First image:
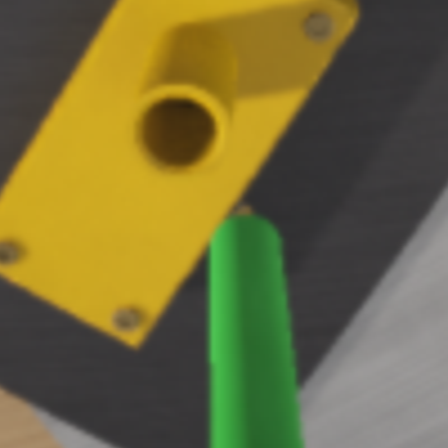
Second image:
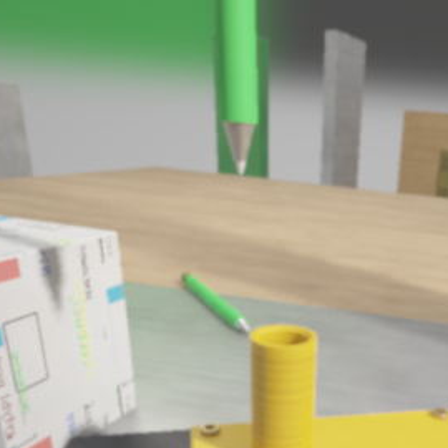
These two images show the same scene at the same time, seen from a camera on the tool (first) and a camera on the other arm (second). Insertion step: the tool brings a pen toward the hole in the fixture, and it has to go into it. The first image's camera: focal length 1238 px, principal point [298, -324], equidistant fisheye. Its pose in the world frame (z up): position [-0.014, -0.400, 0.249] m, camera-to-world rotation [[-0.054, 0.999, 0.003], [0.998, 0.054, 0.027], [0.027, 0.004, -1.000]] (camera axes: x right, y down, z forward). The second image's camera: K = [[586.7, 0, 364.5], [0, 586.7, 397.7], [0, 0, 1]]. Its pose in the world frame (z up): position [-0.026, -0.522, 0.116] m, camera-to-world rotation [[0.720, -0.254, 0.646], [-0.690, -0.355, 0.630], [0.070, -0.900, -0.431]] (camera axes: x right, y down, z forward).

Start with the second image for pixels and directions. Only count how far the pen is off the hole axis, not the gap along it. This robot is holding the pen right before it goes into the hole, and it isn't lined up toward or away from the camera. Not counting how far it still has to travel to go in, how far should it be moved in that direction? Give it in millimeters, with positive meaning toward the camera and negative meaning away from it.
+5.7 mm

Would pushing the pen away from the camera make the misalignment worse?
Yes

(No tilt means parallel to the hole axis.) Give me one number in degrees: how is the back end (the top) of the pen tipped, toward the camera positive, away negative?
-2°

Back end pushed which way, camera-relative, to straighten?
Toward the camera.
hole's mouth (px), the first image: [178, 134]
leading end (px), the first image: [243, 206]
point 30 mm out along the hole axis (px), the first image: [164, 213]
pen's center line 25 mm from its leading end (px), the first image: [248, 301]
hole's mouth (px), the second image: [283, 335]
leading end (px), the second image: [240, 174]
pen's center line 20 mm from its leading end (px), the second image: [237, 75]
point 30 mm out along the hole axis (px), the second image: [284, 211]
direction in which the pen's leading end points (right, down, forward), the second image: [-0.05, 0.92, 0.40]
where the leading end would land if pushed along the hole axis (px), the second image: [243, 327]
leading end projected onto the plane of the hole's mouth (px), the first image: [246, 108]

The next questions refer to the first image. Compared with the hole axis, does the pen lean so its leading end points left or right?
left
